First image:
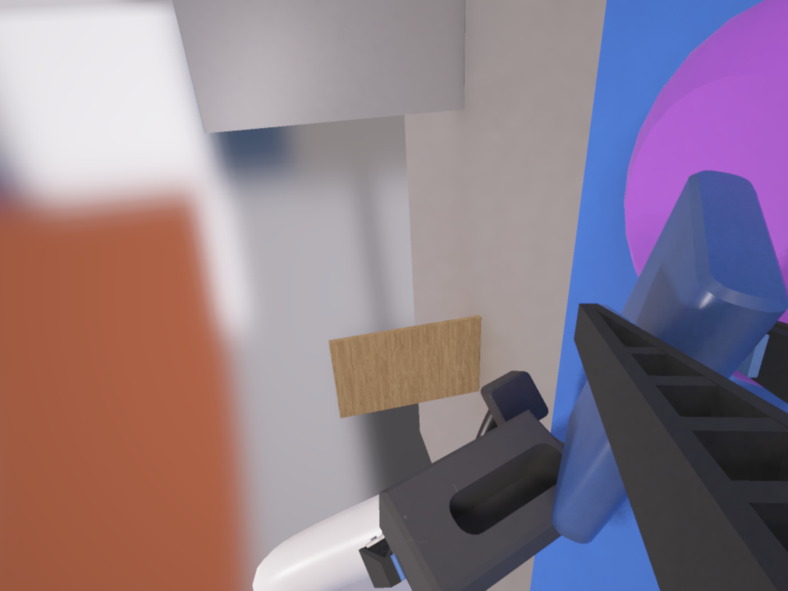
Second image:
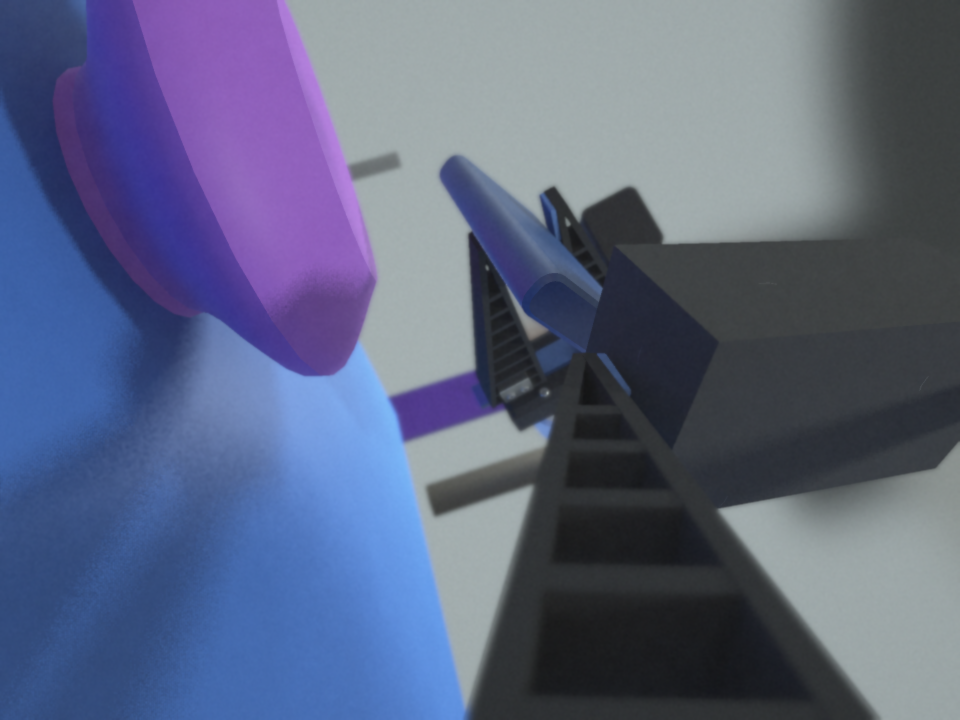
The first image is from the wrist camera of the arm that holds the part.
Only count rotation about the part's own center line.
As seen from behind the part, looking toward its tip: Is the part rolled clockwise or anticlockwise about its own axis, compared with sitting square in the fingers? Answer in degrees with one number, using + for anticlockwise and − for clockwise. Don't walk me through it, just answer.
-25
